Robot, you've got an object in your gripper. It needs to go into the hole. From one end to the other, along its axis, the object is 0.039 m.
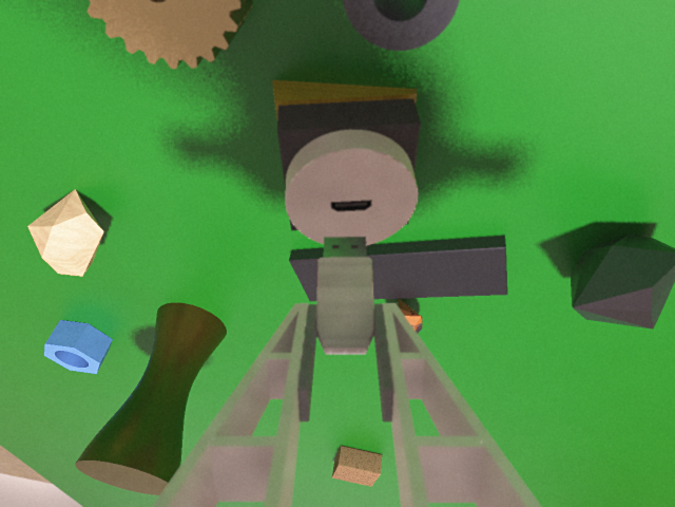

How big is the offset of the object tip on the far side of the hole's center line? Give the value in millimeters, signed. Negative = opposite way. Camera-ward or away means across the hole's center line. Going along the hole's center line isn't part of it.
1

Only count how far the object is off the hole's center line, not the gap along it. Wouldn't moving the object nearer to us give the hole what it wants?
Yes

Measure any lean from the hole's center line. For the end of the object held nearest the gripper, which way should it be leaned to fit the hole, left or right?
right

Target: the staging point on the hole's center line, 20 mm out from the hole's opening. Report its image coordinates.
(355, 248)

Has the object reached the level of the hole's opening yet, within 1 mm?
No

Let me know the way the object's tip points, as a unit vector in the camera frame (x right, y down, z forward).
[0.00, -0.84, 0.55]

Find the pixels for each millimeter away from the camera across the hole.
2.1

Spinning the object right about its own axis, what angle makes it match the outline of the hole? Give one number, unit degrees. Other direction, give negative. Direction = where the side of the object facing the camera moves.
0

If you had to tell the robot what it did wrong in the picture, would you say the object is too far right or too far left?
I'd say it's too far left.

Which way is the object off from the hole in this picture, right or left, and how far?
Left, 3 mm

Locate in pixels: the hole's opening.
(351, 206)

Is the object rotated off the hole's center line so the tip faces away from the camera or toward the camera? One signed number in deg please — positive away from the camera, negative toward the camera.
-8

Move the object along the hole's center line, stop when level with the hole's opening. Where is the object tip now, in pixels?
(342, 209)

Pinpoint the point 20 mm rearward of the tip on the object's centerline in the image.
(345, 292)

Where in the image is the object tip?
(345, 240)

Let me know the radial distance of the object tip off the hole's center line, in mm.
4
